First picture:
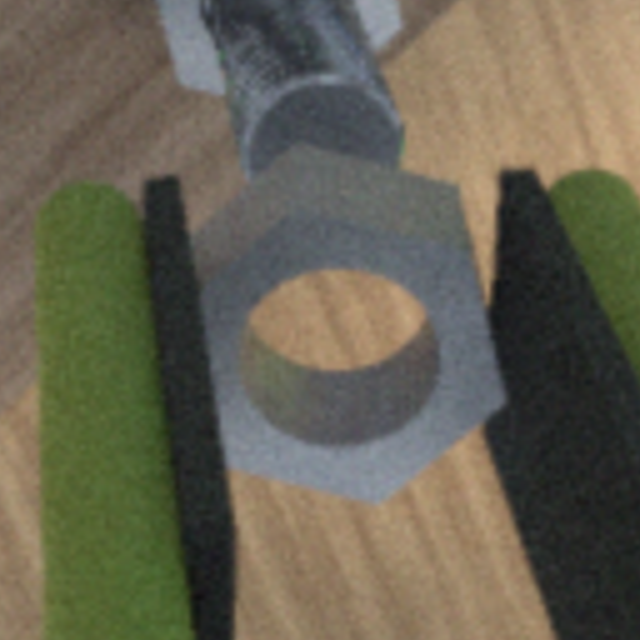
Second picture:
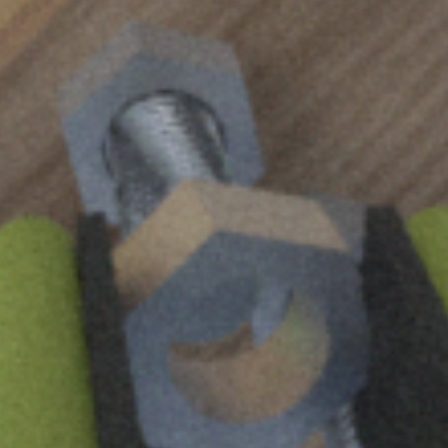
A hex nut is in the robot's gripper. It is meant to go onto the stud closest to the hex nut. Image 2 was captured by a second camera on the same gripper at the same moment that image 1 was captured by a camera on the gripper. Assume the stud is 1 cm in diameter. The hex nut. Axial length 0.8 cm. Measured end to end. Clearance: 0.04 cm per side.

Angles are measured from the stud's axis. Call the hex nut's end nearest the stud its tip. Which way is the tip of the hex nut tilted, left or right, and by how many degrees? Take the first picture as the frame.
Right, 6 degrees

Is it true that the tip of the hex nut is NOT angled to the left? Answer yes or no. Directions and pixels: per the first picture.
yes

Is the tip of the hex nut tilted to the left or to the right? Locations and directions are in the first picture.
The tip is tilted to the right.

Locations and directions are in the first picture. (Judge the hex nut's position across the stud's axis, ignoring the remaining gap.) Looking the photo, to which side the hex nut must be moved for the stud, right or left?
Right

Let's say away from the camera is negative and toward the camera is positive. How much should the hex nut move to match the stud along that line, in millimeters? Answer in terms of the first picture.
+4.0 mm

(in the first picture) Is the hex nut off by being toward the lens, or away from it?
Away from the lens, 4.0 mm.

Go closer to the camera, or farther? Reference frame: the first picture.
Closer.
